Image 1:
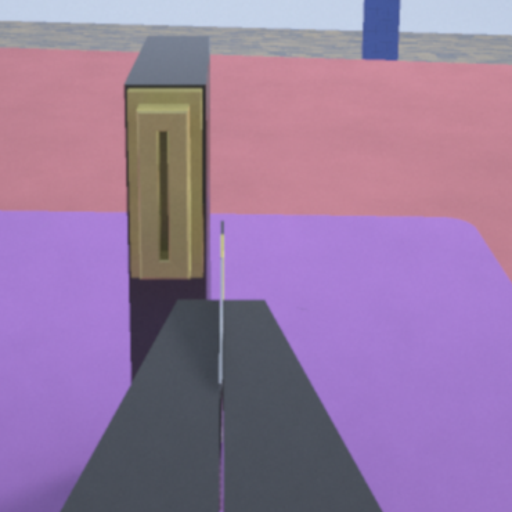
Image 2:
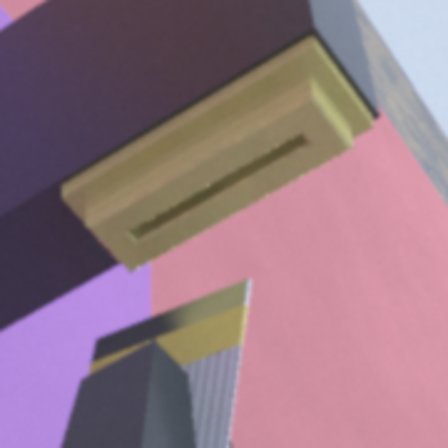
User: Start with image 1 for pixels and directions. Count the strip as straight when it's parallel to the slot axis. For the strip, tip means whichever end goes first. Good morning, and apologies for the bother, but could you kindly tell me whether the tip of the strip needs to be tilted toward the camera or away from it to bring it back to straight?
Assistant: Away
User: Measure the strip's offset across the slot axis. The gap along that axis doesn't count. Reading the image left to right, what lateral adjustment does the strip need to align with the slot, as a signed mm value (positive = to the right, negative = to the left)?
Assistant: -11 mm
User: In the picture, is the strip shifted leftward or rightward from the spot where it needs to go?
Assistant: It's shifted rightward.
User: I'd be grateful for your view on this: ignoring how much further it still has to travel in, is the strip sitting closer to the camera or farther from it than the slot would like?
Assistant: farther
